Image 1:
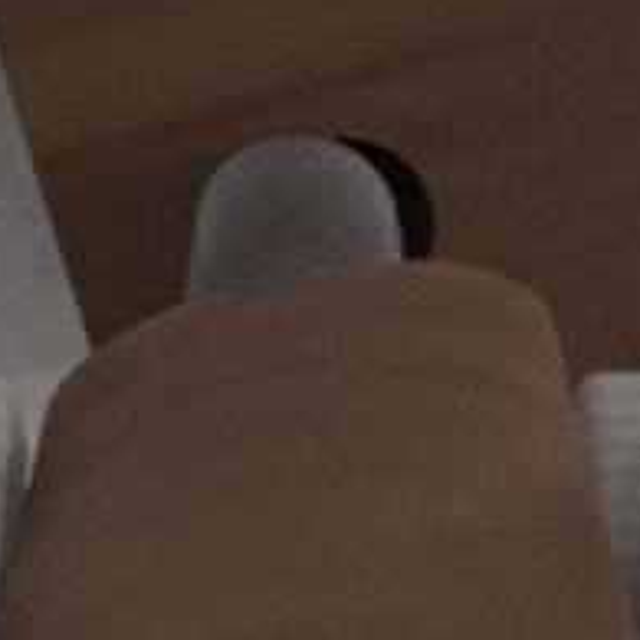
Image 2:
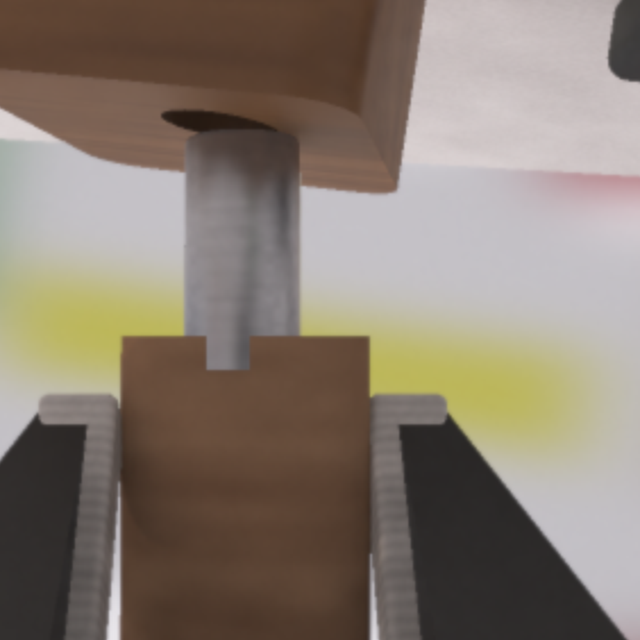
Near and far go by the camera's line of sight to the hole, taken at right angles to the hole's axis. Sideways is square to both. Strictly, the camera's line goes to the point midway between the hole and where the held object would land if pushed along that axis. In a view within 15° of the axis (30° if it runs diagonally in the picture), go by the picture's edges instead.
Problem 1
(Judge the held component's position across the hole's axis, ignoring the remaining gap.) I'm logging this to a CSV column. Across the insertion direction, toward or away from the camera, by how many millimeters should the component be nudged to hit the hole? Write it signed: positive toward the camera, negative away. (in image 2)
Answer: 0.8
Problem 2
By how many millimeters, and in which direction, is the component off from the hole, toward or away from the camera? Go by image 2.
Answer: 0.8 mm away from the camera
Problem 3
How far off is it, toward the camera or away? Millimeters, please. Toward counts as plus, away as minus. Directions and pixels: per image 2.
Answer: -0.8 mm
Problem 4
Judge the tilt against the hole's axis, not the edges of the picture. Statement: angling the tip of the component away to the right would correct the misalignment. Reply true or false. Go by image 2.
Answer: true
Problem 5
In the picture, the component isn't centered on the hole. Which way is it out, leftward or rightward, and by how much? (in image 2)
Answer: Rightward, 2.2 mm
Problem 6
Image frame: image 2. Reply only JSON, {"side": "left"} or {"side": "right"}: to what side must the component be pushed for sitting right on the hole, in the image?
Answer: {"side": "left"}
